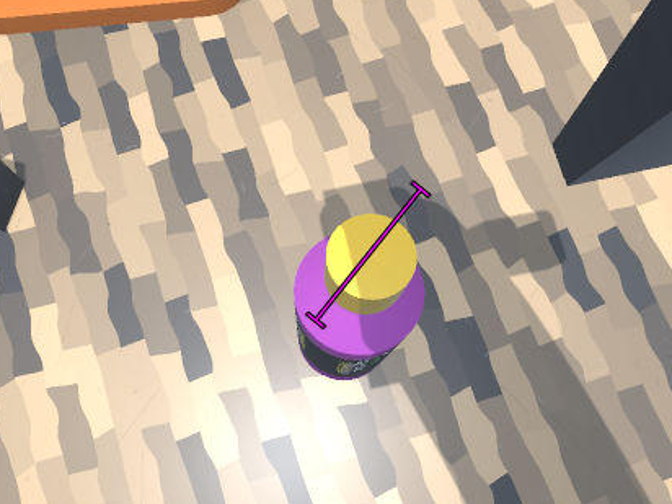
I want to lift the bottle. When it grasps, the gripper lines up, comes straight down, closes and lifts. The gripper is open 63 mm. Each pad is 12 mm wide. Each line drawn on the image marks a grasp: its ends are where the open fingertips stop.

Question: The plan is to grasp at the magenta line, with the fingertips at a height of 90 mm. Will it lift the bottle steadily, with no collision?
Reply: Yes.
